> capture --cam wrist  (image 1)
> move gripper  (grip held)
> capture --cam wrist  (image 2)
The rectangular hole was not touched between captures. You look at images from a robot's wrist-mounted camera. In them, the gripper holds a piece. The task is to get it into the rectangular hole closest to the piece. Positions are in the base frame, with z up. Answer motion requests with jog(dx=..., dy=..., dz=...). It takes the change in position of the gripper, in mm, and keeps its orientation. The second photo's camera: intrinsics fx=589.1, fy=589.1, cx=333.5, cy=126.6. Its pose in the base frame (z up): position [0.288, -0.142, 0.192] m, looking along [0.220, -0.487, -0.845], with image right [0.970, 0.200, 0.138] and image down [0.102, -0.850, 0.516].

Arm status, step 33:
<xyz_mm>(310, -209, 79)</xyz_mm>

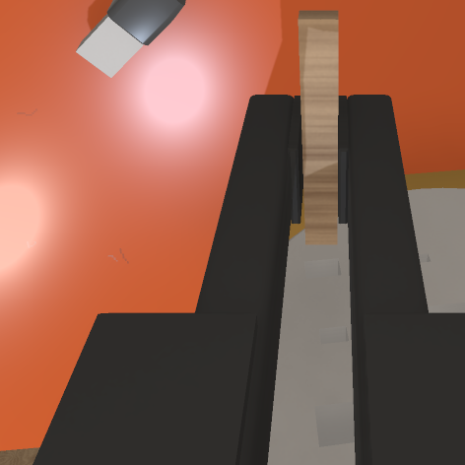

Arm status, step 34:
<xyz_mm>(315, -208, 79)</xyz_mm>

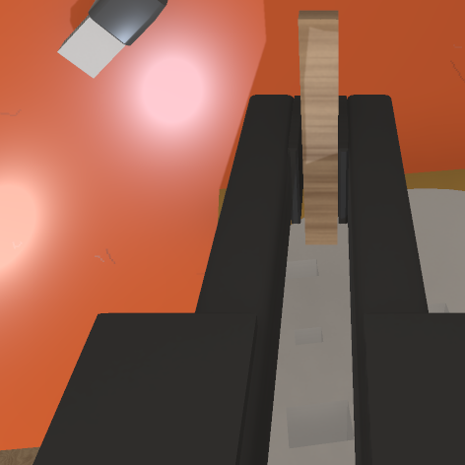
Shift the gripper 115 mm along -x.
jog(dx=-115, dy=0, dz=0)
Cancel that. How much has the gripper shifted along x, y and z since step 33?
(5, 1, 0)
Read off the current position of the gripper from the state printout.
(315, -208, 79)
